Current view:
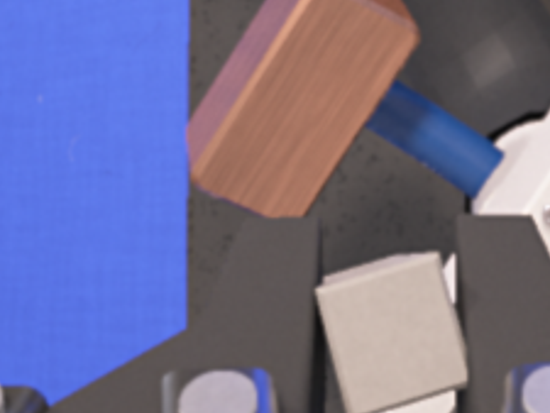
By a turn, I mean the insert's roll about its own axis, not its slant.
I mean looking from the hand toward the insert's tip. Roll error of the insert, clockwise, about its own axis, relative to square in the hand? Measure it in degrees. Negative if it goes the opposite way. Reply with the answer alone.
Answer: -15
